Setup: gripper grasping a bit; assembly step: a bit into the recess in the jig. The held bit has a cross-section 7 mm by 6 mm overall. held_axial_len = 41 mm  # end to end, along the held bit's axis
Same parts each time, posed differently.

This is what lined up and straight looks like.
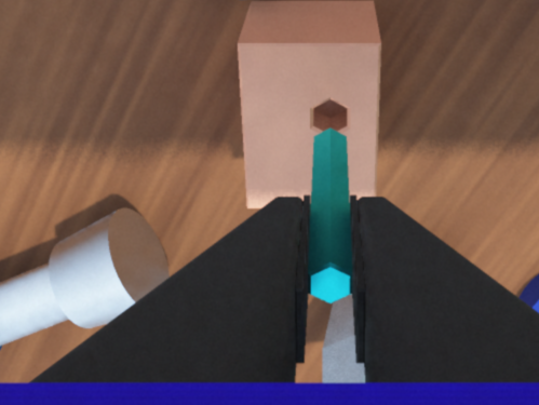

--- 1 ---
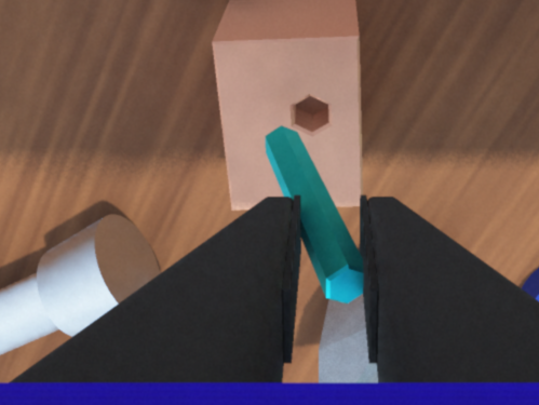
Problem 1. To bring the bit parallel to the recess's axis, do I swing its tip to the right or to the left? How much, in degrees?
right, 16°
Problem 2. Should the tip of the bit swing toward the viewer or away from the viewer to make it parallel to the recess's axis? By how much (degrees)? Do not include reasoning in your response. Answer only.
away, 1°
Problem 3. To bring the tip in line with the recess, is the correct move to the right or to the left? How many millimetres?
right, 5.2 mm
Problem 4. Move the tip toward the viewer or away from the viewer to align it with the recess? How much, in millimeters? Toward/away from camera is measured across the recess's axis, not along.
toward, 1.5 mm

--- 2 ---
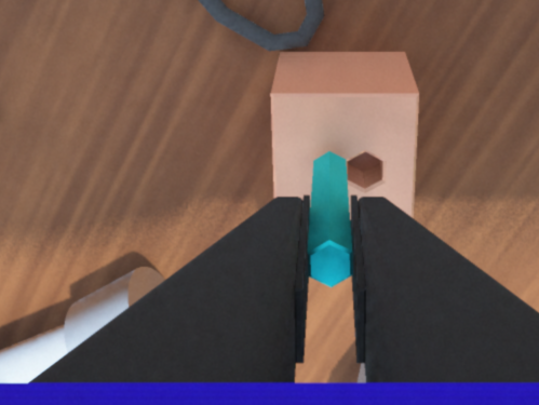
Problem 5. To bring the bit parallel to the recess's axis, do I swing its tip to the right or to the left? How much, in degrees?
0°
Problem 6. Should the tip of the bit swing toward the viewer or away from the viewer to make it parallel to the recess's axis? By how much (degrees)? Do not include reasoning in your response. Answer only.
toward, 6°
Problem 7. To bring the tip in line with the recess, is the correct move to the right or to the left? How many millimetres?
right, 6.6 mm
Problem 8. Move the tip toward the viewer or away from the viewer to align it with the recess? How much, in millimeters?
away, 2.0 mm
